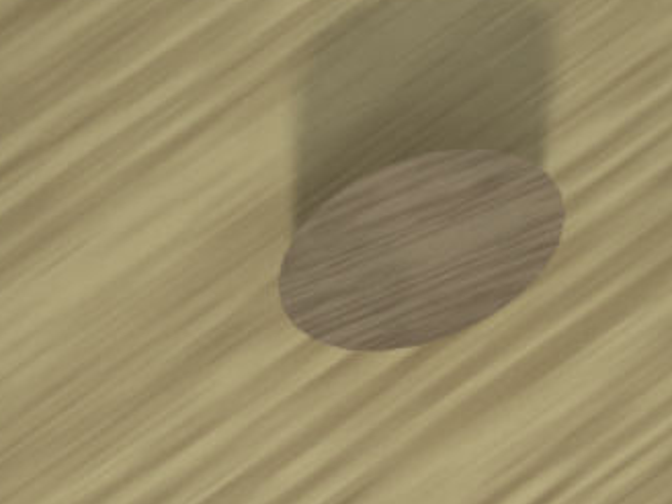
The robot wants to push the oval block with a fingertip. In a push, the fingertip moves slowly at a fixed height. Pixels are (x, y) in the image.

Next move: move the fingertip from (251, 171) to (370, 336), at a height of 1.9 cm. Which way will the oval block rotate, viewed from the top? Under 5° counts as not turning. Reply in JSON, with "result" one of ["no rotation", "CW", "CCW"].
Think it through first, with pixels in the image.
In the image, it goes mostly down.
The center of mass is at (418, 244).
The push's line passes left of the center of mass.
Pushing down, left of the center of mass, turns it counterclockwise.
Answer: {"result": "CCW"}
